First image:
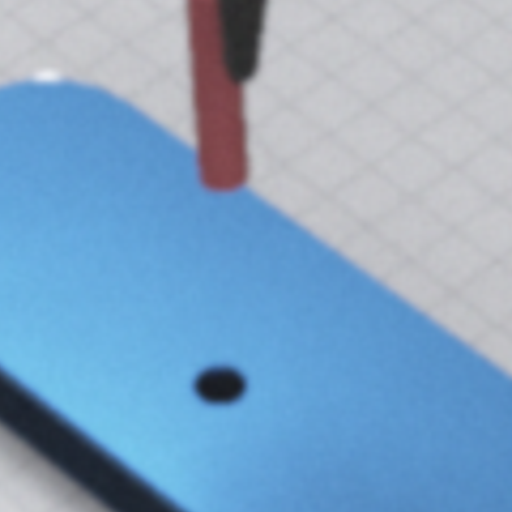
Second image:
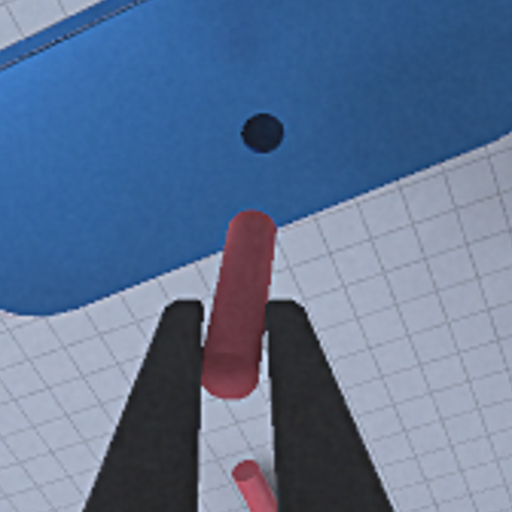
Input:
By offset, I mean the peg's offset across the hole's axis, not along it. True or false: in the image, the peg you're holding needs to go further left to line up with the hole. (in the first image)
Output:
True
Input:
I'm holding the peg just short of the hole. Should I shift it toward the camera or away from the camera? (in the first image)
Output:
I should shift it toward the camera.
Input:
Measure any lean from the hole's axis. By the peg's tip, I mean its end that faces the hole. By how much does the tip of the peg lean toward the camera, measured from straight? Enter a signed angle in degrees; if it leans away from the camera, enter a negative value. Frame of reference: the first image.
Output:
6°
